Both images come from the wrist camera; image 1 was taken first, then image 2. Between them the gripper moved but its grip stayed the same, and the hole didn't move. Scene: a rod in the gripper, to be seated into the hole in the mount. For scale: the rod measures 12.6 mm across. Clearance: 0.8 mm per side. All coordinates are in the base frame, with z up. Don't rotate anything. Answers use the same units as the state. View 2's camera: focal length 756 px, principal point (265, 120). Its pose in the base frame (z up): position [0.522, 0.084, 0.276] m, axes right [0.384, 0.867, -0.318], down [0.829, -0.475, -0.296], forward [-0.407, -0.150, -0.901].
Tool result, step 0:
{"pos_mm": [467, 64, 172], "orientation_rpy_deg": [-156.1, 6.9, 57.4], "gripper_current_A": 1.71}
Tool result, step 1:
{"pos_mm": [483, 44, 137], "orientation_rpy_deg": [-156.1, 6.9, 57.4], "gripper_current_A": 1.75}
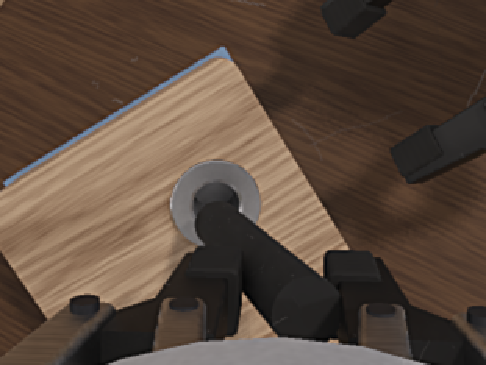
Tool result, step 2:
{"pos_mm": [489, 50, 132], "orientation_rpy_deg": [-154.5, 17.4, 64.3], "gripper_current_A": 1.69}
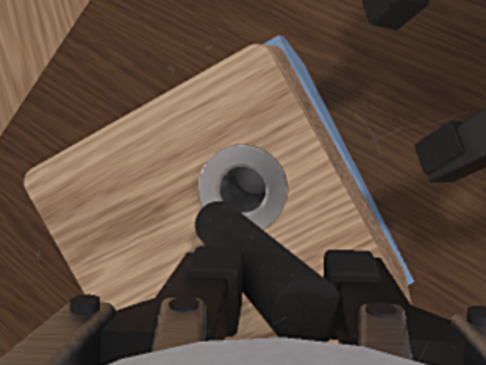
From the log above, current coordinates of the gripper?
[489, 50, 132]
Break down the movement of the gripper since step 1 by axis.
[6, 6, -5]
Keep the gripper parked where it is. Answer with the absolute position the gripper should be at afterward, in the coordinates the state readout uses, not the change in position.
[489, 50, 132]
